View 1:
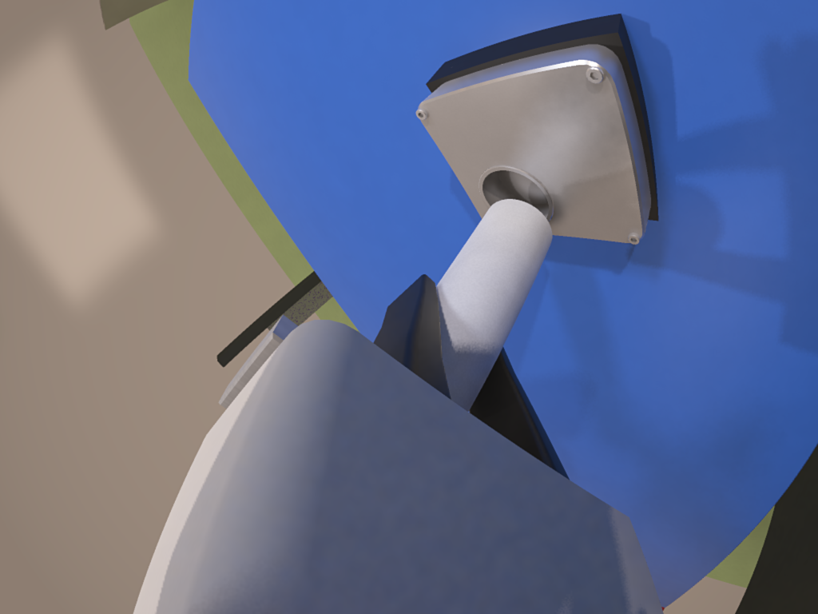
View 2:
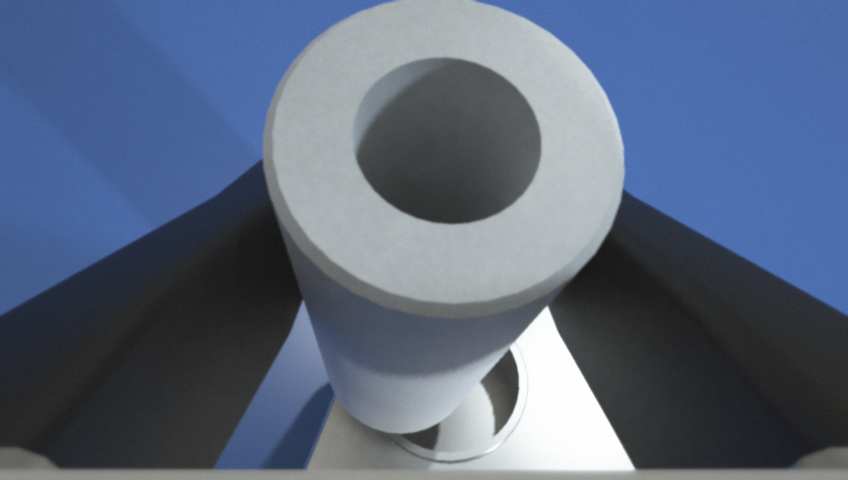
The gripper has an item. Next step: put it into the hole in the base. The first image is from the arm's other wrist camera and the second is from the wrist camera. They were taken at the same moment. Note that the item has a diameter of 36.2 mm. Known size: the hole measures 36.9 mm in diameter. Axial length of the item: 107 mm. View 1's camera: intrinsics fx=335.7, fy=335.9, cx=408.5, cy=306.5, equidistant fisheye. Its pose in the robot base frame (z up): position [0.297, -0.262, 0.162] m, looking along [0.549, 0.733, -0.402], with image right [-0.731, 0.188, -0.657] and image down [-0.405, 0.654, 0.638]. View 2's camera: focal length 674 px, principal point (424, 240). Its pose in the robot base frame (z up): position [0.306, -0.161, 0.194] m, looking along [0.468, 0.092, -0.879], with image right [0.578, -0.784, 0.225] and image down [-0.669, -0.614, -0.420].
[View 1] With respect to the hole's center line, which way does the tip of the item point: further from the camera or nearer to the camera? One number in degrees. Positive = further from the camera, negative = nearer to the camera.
10
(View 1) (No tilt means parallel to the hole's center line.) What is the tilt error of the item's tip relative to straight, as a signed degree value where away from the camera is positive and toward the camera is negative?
+10°
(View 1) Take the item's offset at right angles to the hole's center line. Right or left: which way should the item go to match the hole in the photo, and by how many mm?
Left, 9.1 mm
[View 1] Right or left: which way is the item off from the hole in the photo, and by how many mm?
Right, 9.1 mm
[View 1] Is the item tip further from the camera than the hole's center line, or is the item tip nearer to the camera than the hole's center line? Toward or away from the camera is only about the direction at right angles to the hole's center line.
Further
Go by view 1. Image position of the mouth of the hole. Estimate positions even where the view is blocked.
(514, 199)
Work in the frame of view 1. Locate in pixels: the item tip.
(518, 228)
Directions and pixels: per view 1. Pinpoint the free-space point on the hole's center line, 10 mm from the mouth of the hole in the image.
(507, 212)
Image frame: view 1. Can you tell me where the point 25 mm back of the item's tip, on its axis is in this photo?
(500, 261)
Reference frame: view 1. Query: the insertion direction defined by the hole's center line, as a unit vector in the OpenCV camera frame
[0.54, -0.80, 0.26]
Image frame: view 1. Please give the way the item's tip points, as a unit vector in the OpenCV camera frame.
[0.53, -0.74, 0.42]
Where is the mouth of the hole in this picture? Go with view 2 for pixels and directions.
(447, 378)
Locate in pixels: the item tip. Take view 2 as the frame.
(400, 356)
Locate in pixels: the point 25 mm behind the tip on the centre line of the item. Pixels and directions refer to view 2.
(405, 332)
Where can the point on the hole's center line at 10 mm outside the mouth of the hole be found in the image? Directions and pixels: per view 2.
(448, 365)
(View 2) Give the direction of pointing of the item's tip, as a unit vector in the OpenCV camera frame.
[-0.08, 0.36, 0.93]
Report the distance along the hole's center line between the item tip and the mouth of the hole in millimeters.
9.3 mm
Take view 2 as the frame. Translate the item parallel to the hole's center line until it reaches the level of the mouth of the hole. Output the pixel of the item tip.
(401, 369)
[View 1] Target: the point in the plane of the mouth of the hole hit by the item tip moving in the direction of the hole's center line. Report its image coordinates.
(525, 216)
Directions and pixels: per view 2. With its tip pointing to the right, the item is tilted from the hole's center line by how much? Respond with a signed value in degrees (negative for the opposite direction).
-4
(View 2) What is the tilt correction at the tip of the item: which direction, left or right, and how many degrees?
Right, 4°
